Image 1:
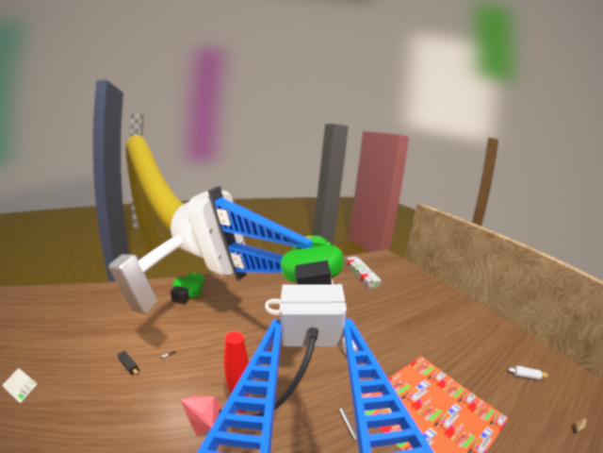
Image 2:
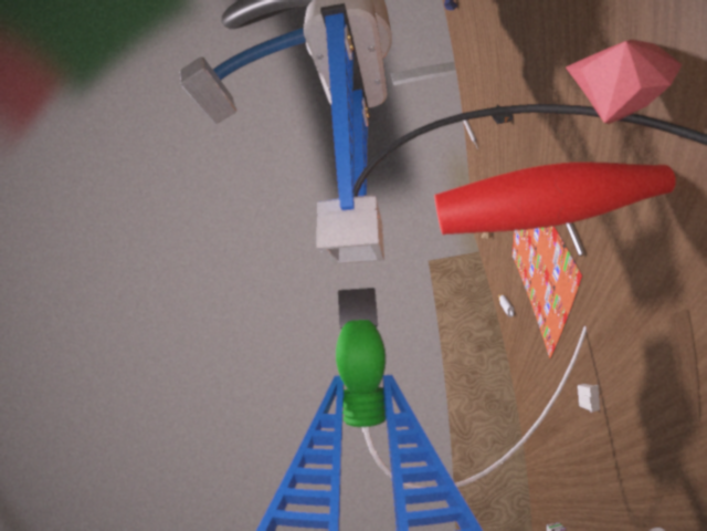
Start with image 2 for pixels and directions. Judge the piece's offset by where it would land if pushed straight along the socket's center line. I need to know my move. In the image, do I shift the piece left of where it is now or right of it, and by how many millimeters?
Left of it, 1.0 mm
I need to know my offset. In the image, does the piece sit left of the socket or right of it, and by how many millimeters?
Right of it, 1.0 mm
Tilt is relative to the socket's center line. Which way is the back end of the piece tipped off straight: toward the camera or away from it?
The back end is tipped toward the camera.
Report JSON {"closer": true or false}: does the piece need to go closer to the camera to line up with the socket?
{"closer": true}
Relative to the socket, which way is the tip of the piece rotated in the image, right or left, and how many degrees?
Left, 2 degrees
